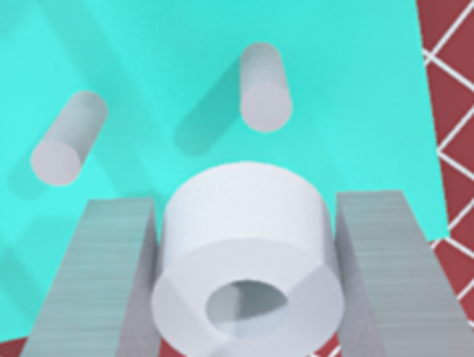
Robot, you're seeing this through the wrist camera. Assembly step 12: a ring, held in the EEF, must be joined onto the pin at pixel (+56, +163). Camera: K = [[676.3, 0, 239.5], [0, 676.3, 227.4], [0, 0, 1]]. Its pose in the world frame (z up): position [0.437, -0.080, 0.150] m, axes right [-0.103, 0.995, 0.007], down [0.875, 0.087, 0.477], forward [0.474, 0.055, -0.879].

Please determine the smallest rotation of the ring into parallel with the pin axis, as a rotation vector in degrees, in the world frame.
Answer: [1, -11, 0]

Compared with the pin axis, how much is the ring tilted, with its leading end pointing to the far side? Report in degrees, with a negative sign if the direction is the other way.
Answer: -11

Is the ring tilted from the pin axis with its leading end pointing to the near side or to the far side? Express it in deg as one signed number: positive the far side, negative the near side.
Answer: -11

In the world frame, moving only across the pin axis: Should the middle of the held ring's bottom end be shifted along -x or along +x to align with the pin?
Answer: -x

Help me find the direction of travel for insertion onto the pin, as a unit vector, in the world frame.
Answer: [0.00, 0.00, -1.00]

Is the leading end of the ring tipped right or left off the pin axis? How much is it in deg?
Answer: 3° left

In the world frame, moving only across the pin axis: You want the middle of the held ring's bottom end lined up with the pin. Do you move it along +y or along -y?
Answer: -y
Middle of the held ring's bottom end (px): [246, 231]
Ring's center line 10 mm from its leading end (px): [247, 275]
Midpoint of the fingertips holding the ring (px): [246, 253]
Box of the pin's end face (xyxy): [31, 140, 80, 185]
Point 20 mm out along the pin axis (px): [22, 220]
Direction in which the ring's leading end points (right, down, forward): [0.00, -0.64, 0.77]
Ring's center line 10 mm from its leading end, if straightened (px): [247, 264]
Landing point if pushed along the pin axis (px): [245, 205]
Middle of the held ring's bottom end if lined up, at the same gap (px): [42, 187]
